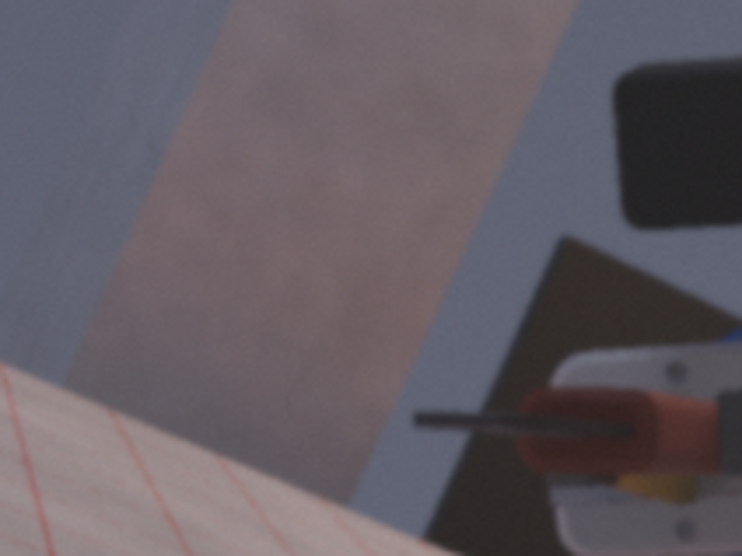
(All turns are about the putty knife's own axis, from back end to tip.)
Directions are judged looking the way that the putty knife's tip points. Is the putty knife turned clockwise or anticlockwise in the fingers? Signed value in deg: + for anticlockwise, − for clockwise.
4.9
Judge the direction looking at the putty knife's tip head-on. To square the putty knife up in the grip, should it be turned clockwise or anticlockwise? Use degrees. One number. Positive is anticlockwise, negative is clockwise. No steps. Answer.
4.9
